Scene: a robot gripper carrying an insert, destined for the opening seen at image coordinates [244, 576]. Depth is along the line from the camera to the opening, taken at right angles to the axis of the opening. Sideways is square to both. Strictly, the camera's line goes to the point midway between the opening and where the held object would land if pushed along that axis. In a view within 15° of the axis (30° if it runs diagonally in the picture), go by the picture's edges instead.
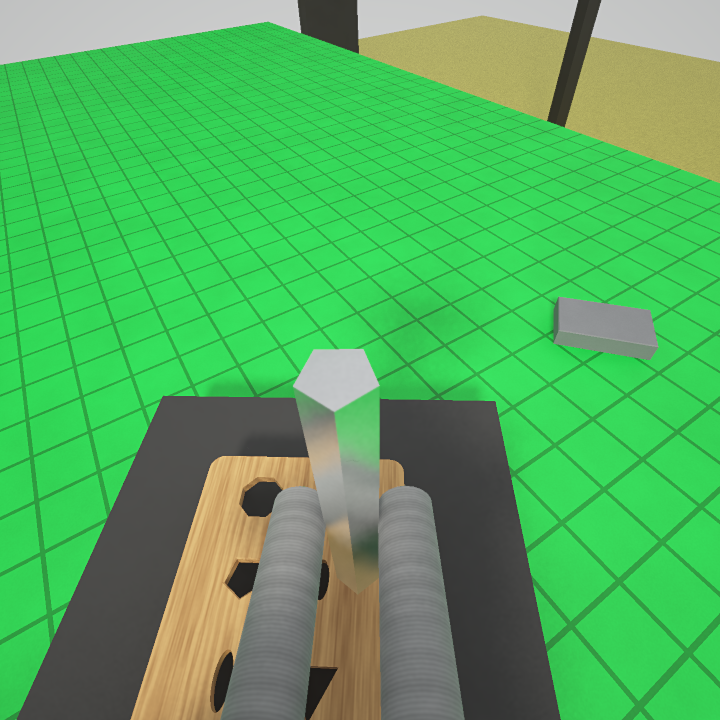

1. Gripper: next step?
Shift the insert 29.0 mm left and 23.3 mm to the far side. Then push it straight in.
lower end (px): [358, 570]
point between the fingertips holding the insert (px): [353, 501]
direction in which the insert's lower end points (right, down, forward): [0.03, 0.68, 0.74]
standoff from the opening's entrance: 21.3 mm
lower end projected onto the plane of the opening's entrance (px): [360, 592]
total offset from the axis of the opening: 37.2 mm
